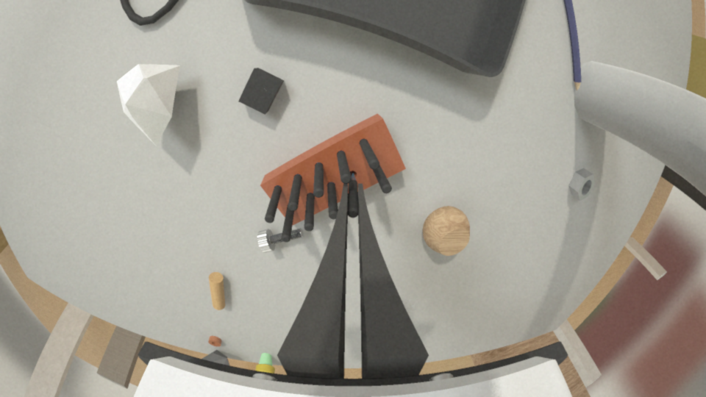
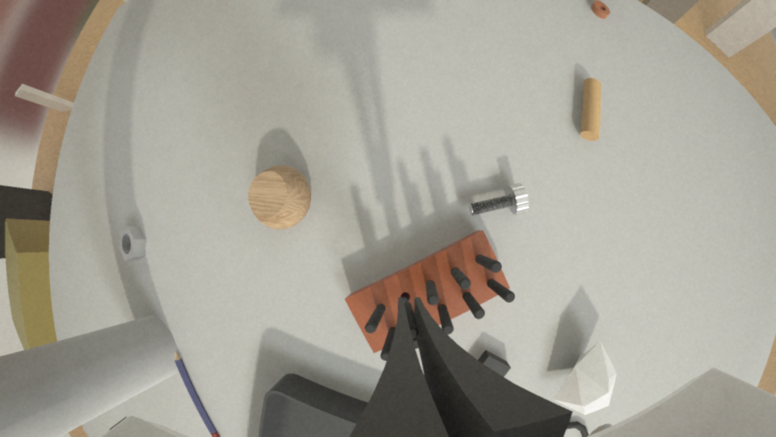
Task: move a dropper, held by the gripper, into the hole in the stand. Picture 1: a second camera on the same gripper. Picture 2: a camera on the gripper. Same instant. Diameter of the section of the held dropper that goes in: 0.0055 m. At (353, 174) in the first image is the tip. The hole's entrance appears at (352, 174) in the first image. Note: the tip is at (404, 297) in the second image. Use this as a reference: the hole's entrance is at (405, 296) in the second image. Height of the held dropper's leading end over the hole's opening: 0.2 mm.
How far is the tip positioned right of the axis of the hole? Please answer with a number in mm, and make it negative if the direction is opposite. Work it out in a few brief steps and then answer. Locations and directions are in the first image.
Tip at (353, 174), hole at (352, 174)
Gap along the axis ≈ 0.2 mm
Pushed straight in, it lands at (353, 173)
Its miss has a component of 0.7 px right
Scale that way ≈ 1.47 px/mm
Offset = 0.7 / 1.47 = 0.5 mm
So: +0.5
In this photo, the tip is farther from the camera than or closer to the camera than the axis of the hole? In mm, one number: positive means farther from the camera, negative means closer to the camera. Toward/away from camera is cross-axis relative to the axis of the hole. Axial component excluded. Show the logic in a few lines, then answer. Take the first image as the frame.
The first image: tip at (353, 174), hole at (352, 174)
The second image: tip at (404, 297), hole at (405, 296)
Let g be the gap along the axis, d the offset away from the first image's camera, and s the offset to the right in the first image
s ≈ 0.5 mm
In the first image it looks -0.3 mm out along the axis: 0.43 g + 0.9 d = -0.3
In the second image it looks 0.6 mm out along the axis: 0.24 g - 0.88 d + 0.42 s = 0.6
Solving: g = 0.1 mm, d = -0.4 mm
So: -0.4
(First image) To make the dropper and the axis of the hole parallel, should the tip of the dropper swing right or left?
left
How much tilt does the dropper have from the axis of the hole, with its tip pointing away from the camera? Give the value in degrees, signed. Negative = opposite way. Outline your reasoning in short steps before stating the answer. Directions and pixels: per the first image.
Tip at (353, 174)
50 mm back along its center line: (352, 210)
If it were straight, that would be at (364, 215)
The difference has a component of 6.4 px closer to the camera
At about 1.63 px/mm, that's 6.4 / 1.63 = 3.9 mm
Its rear end leans asin(3.9 / 50) = 4° that way, so its tip points farther from the camera
So: +4
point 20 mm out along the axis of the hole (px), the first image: (356, 188)
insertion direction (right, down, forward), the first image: [-0.11, -0.50, 0.86]
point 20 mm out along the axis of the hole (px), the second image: (403, 305)
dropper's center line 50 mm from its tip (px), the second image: (411, 330)
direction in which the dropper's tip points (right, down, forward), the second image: [0.00, -0.01, 1.00]
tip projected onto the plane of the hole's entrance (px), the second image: (404, 297)
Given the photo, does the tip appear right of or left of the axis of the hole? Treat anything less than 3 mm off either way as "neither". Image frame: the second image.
neither
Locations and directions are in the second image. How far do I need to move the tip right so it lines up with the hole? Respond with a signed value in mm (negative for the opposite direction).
+0.3
